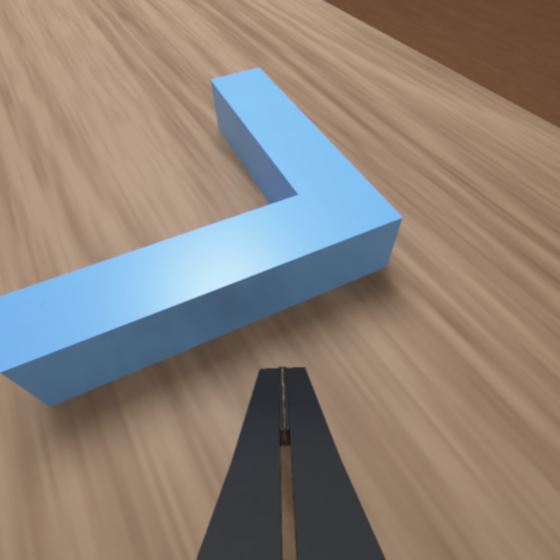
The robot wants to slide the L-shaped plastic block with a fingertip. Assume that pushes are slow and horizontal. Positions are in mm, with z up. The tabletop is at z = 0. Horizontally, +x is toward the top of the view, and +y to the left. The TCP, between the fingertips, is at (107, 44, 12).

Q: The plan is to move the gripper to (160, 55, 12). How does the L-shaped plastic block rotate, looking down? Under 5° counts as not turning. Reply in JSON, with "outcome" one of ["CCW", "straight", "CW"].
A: {"outcome": "straight"}

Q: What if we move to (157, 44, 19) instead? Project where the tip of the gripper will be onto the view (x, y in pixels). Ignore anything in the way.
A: (281, 248)

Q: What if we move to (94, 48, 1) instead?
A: (273, 420)

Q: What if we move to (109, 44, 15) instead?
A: (282, 363)

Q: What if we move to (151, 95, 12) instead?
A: (158, 271)

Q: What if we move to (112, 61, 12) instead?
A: (235, 359)
